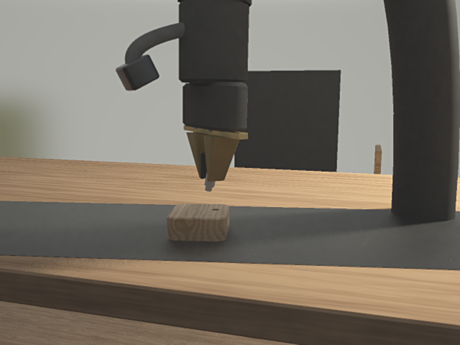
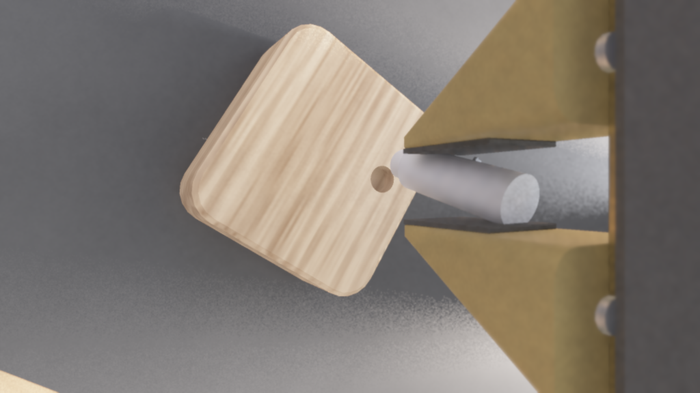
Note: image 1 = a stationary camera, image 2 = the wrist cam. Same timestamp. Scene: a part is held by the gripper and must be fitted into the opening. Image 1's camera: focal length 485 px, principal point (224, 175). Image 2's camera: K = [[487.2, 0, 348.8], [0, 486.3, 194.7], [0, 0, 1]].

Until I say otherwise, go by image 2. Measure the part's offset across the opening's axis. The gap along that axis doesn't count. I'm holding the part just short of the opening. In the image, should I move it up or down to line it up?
down
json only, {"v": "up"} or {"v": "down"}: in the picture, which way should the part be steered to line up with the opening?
{"v": "down"}
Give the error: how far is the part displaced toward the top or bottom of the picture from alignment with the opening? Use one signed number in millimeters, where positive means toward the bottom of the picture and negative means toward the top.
-4.0 mm
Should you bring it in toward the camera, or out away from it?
Out away from it
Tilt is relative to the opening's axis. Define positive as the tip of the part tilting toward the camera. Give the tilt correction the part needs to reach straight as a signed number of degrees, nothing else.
-6
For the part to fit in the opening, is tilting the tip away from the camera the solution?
Yes
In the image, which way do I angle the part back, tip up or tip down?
Tip down
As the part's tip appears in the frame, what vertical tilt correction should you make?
Tip tilted down
